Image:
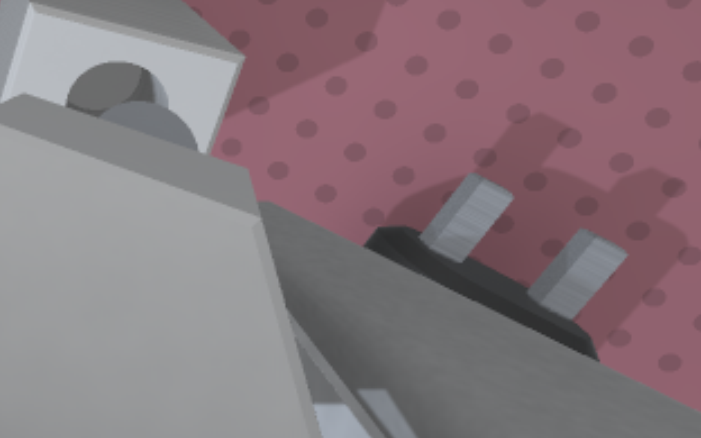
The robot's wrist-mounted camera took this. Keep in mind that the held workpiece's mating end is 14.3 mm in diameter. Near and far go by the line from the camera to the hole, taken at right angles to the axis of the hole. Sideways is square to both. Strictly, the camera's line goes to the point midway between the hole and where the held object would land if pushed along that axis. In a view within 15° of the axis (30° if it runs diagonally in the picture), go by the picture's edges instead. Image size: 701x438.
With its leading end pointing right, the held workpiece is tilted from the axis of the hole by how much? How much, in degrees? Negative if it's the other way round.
7
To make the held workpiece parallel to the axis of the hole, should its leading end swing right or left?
Left
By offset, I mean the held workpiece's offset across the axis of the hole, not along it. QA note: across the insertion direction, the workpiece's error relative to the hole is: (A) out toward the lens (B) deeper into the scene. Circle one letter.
A
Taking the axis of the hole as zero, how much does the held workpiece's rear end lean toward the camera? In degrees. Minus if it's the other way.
19
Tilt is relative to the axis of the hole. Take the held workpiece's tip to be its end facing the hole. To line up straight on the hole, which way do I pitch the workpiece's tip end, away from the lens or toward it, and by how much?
Toward the lens, 19°
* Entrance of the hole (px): [116, 108]
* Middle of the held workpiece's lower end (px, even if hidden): [142, 151]
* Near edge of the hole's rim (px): [94, 66]
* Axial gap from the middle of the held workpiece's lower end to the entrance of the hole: 22.7 mm
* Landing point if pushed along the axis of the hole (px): [112, 97]
